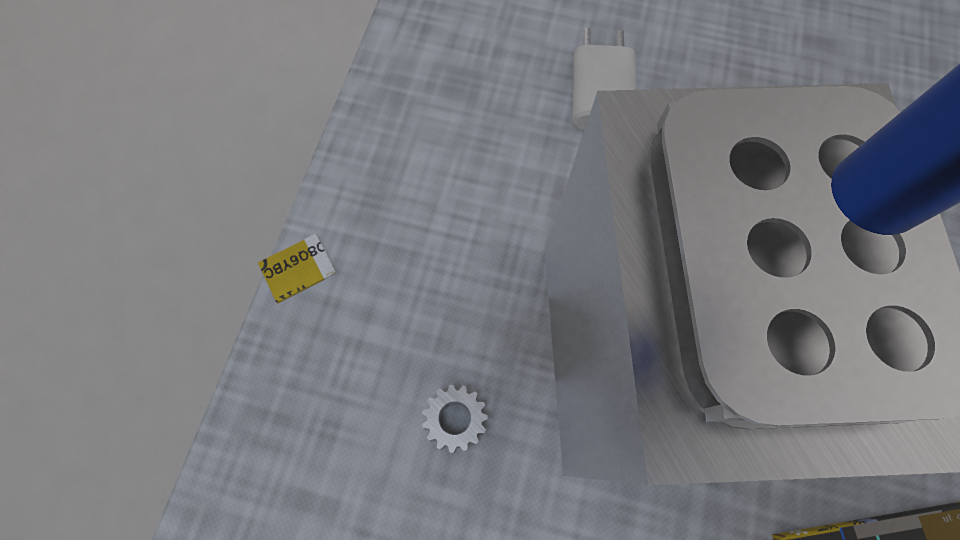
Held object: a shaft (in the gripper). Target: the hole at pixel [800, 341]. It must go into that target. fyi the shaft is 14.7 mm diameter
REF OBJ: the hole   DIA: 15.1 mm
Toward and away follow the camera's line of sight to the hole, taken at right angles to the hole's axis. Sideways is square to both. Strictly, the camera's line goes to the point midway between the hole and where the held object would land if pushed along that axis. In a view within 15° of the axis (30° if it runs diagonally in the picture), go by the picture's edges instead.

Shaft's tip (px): (877, 192)
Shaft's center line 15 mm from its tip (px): (953, 141)
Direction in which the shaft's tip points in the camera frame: [-0.01, 0.33, 0.94]
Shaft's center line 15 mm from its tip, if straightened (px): (954, 141)
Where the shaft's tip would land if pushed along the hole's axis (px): (751, 277)
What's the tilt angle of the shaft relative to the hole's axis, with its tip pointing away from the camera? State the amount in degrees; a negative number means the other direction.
+0.1
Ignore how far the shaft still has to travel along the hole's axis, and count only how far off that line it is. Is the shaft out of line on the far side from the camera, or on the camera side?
On the camera side, 1.1 mm.
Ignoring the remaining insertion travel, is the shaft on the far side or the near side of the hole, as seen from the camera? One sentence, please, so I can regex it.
It is on the near side.
